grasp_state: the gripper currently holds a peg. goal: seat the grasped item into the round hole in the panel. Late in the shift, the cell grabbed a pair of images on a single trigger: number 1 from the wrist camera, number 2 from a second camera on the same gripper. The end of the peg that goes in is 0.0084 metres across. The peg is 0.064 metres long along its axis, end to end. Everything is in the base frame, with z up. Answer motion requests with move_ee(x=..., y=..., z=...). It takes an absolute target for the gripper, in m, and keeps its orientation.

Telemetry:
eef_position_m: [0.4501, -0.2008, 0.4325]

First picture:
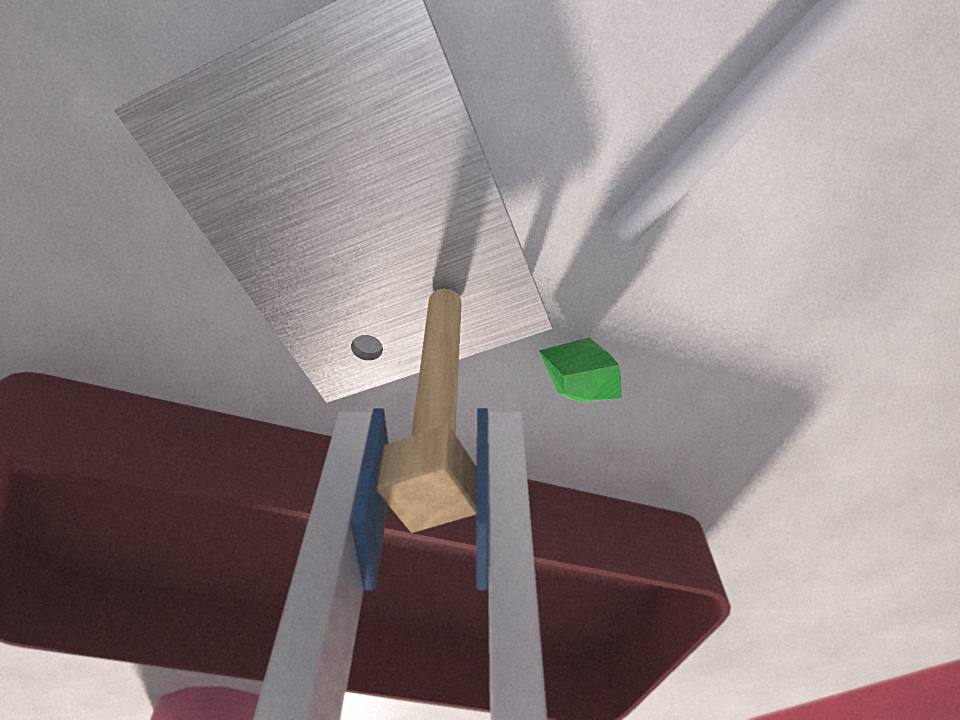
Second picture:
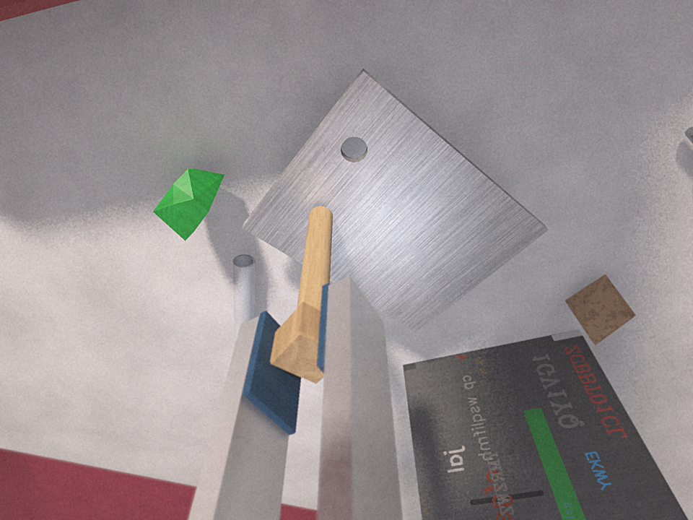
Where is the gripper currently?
[0.4501, -0.2008, 0.4325]
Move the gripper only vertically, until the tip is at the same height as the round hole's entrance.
move_ee(x=0.4501, y=-0.2008, z=0.4307)
